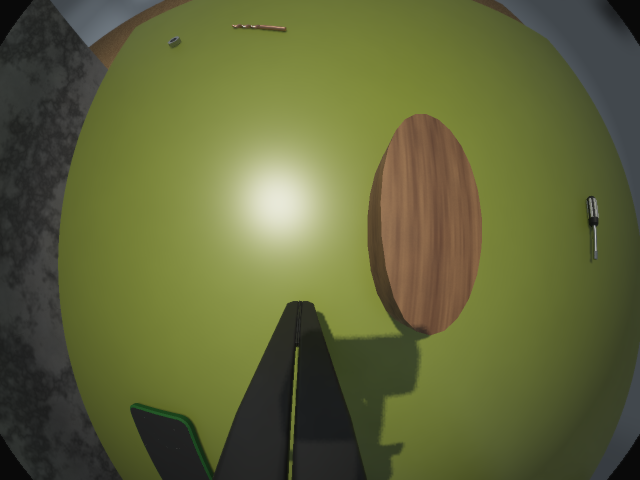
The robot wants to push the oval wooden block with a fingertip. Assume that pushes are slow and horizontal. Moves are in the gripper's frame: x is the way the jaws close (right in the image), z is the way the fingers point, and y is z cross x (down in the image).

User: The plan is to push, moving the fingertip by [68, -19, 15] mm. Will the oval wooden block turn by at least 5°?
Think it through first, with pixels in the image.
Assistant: The push goes from [300, 303] to [420, 254].
In the image, it goes mostly right.
The center of mass is at [423, 217]. Projected to the push's height, it's at [428, 215].
The push's line passes below the center of mass.
Pushing right, below the center of mass, turns it counterclockwise.
Answer: Yes

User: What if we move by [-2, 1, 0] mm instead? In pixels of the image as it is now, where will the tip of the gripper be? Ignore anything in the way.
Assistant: [296, 304]

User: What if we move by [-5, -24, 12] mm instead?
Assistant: [289, 252]
